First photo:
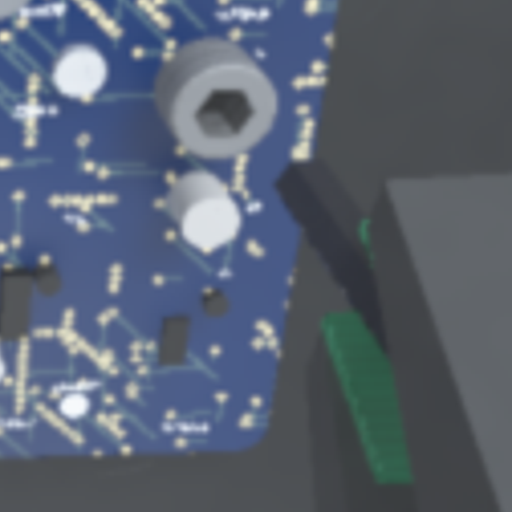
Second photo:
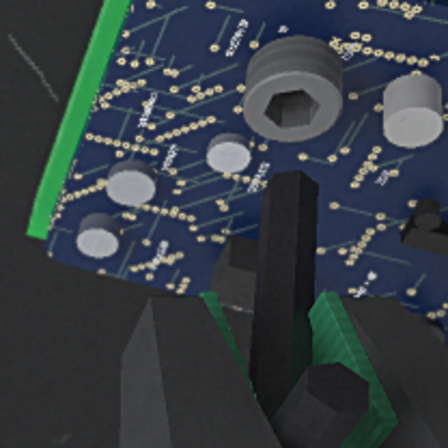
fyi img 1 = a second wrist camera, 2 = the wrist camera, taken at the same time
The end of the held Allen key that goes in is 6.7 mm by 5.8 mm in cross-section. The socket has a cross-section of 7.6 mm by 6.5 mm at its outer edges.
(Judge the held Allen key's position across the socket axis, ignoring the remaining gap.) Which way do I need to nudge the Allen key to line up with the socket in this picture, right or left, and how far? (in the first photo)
Left, 2.8 mm
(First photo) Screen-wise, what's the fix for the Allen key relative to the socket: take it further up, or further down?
Take it further down on the screen.
